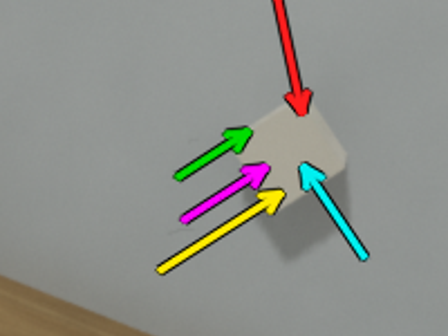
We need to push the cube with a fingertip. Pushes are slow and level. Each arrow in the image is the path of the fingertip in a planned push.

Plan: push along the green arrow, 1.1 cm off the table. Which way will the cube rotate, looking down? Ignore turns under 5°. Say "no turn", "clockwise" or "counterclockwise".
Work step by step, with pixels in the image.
The push goes from (178, 176) to (247, 132).
In the image, it goes mostly right.
The center of mass is at (290, 149).
The push's line passes above the center of mass.
Pushing right, above the center of mass, turns it clockwise.
Answer: clockwise
